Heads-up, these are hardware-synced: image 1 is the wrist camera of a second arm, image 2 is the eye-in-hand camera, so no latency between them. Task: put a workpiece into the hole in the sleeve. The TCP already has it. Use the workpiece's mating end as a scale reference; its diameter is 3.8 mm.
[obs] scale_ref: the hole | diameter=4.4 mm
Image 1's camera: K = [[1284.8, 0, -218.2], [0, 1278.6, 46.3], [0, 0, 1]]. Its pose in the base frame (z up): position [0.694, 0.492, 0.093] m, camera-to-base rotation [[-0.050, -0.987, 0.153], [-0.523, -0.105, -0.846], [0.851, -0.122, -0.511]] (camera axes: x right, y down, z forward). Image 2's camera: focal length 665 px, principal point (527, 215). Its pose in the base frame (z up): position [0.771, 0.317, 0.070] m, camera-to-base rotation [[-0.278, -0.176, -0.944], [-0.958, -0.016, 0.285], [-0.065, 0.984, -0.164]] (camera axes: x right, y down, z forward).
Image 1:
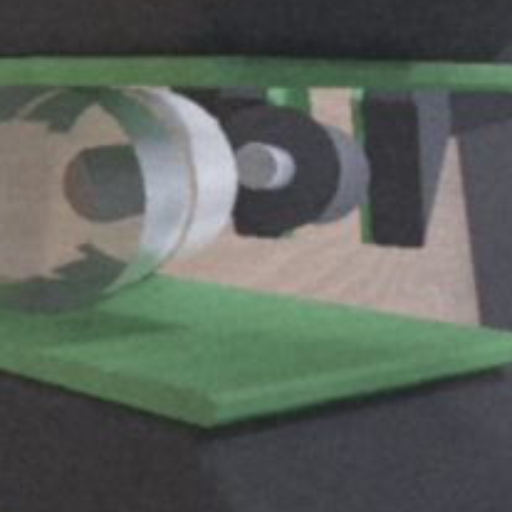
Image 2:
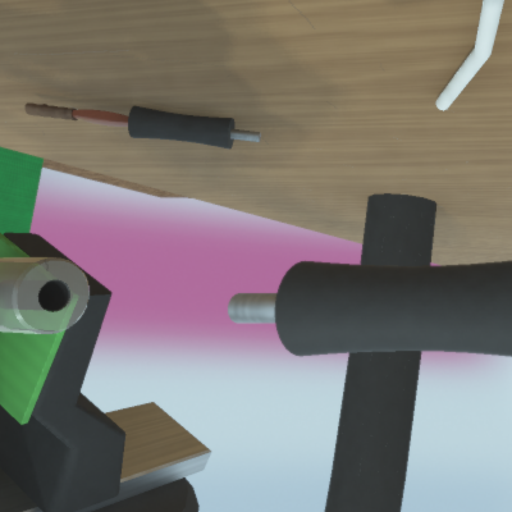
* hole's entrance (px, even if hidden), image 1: (145, 176)
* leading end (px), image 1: (254, 165)
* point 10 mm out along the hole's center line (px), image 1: (181, 170)
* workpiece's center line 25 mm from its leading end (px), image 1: (292, 170)
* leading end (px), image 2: (237, 308)
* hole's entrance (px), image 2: (54, 295)
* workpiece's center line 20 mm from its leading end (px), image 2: (375, 308)
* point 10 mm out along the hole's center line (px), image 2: (104, 297)
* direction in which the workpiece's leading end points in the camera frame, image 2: [-0.96, 0.04, 0.29]
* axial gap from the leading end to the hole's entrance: 33.4 mm
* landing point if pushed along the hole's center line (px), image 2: (57, 301)
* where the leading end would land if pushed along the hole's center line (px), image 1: (160, 185)
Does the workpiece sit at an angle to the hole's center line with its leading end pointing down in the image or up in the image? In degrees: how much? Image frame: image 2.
2° down
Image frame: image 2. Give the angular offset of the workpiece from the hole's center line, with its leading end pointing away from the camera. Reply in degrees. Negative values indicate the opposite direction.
-3
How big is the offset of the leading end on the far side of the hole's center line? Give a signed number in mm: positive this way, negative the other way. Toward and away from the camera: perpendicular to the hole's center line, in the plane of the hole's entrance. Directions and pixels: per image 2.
+0.6
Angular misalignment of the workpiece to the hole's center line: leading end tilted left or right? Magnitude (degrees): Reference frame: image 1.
1° right
